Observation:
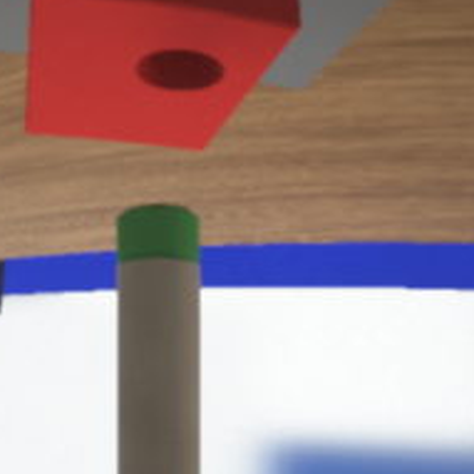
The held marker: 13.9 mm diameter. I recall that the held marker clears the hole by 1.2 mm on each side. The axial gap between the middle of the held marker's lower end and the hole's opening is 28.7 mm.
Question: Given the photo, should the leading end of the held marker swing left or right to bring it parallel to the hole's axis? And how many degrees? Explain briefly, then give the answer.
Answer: Leading end at [157, 214]
30 mm back along its center line: [158, 392]
If it were straight, that would be at [149, 392]
The difference has a component of 8.9 px right
At about 6.12 px/mm, that's 8.9 / 6.12 = 1.5 mm
Its rear end leans asin(1.5 / 30) = 3° that way, so its leading end points left
=> 3° right
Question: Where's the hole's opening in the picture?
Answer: [179, 71]
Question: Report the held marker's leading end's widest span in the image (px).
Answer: 70
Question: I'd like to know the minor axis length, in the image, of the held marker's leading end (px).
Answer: 19
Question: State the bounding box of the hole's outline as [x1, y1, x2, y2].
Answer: [135, 49, 224, 90]
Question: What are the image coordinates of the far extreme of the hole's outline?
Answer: [178, 90]
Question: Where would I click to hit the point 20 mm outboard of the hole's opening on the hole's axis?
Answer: [176, 170]
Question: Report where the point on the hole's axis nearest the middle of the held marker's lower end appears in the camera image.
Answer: [175, 217]
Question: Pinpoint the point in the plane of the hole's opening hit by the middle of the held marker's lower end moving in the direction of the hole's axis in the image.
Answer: [163, 65]
